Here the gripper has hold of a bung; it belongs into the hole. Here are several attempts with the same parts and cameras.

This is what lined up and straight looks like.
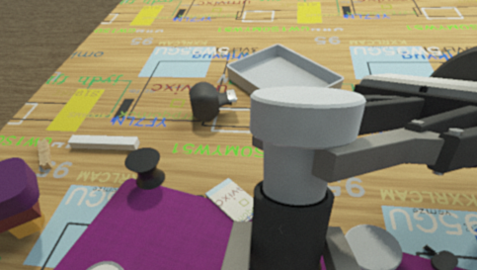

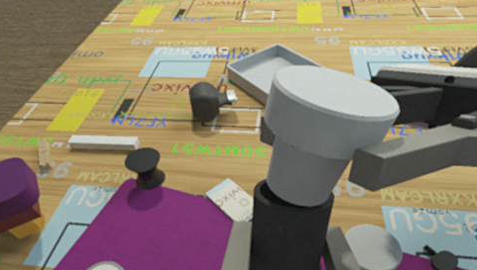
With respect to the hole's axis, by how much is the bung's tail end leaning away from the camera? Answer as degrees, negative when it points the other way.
-10
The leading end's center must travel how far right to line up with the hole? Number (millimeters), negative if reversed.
-1.5
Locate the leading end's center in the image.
(297, 184)
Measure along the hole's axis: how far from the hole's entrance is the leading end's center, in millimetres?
6.1 mm
